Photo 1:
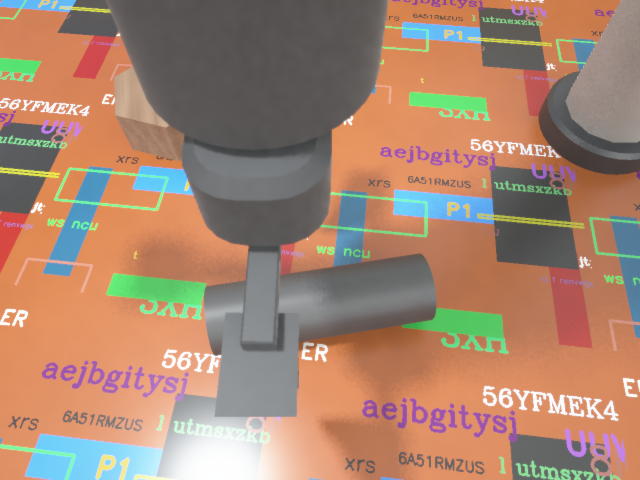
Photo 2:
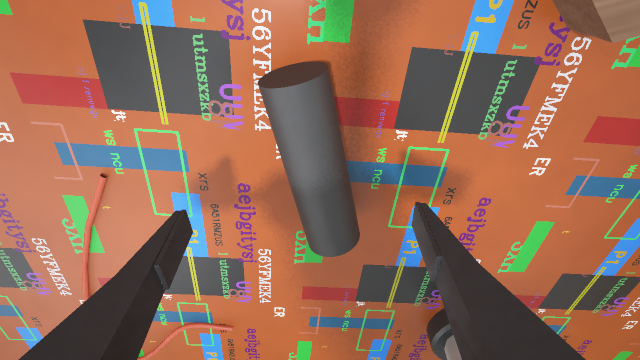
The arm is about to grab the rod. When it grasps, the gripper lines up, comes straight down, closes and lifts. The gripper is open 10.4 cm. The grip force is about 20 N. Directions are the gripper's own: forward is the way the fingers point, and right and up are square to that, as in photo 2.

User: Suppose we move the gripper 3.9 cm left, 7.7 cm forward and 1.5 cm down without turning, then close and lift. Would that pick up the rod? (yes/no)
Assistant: no

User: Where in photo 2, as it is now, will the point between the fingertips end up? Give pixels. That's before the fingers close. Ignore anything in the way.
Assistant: (248, 161)

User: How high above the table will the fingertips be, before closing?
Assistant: 0.9 cm
